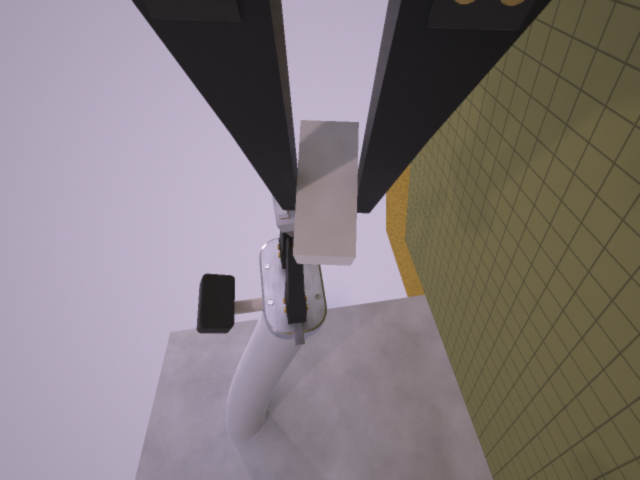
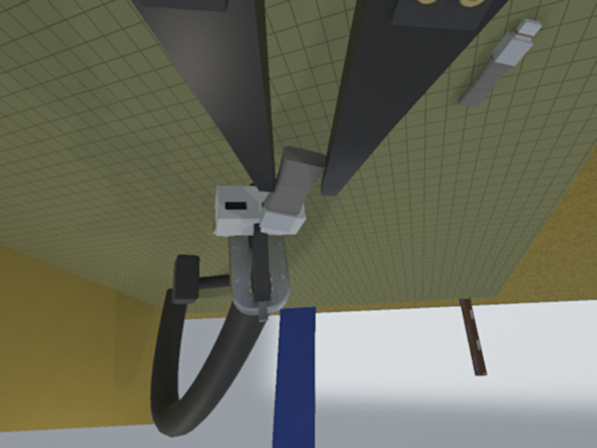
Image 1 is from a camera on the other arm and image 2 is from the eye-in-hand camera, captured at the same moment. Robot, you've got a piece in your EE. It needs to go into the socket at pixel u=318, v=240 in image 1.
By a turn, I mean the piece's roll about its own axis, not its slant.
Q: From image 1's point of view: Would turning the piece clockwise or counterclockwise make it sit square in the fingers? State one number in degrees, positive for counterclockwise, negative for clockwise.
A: 0.1

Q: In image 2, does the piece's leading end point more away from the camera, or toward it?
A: away
